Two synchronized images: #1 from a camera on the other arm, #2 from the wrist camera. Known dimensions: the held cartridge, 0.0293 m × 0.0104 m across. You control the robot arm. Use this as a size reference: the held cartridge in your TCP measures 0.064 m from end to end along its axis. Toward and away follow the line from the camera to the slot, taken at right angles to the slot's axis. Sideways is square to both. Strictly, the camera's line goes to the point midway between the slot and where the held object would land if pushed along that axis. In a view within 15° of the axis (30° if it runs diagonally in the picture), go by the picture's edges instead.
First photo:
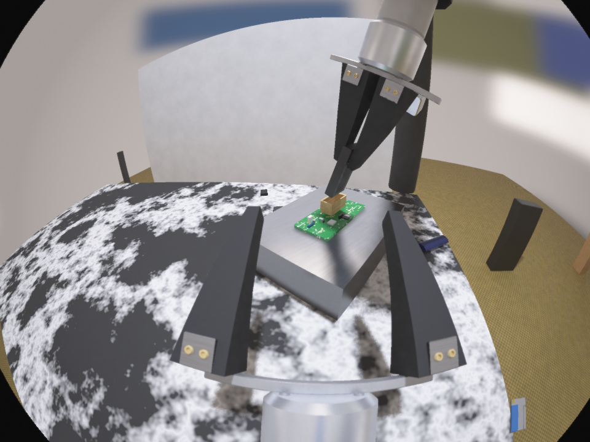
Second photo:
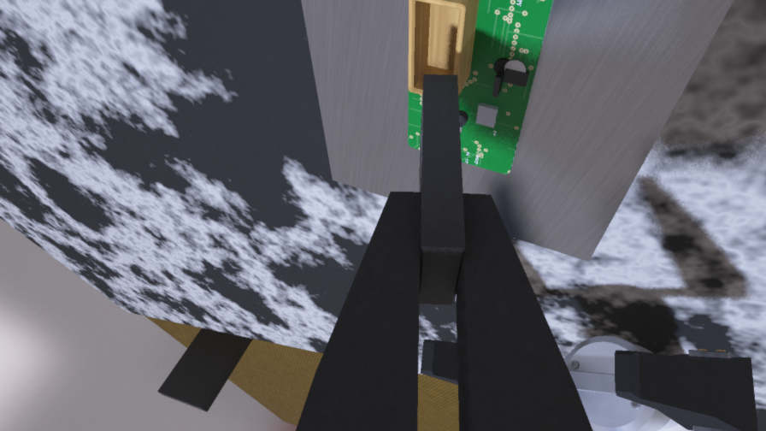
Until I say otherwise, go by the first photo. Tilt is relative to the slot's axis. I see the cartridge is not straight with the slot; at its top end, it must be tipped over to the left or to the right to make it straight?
It must be tipped to the left.

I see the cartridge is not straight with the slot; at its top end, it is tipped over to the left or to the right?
It is tipped to the right.

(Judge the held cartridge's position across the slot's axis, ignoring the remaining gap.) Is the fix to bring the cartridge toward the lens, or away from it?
Away from the lens, 13.1 mm.

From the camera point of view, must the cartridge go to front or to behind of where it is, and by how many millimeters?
To behind, 13.1 mm

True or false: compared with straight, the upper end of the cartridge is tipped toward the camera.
True

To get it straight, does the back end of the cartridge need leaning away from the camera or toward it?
Away from the camera

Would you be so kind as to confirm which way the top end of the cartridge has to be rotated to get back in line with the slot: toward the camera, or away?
Away
